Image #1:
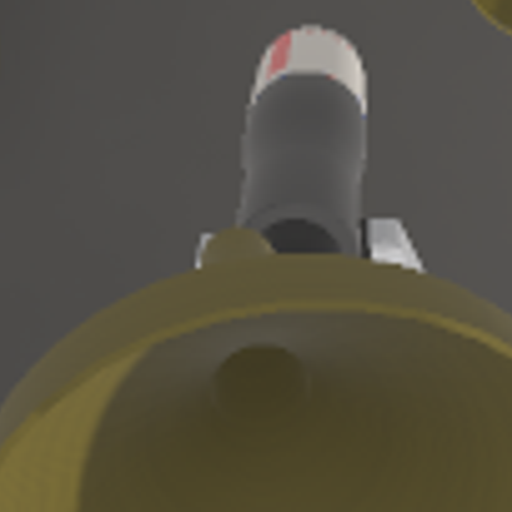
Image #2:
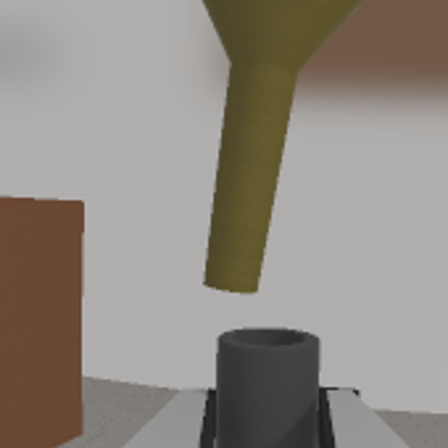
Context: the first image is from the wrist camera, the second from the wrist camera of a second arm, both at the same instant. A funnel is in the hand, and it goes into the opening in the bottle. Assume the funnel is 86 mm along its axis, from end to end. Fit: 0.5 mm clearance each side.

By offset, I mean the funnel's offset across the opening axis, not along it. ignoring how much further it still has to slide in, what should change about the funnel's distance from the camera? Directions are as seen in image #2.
make it closer
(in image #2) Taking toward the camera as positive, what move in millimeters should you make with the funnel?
4 mm
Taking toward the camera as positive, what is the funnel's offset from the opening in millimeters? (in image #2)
-4 mm
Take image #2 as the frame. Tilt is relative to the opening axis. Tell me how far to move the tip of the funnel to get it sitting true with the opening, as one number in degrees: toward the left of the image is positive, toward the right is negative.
-8°
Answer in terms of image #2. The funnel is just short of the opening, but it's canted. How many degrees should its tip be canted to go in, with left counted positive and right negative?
-8°
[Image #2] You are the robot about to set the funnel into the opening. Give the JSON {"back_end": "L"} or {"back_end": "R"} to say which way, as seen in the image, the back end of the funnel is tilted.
{"back_end": "R"}
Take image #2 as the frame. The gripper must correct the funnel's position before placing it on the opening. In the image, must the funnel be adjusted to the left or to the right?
To the right
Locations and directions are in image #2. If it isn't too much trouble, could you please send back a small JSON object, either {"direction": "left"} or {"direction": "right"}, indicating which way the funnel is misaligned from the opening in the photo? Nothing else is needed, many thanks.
{"direction": "left"}
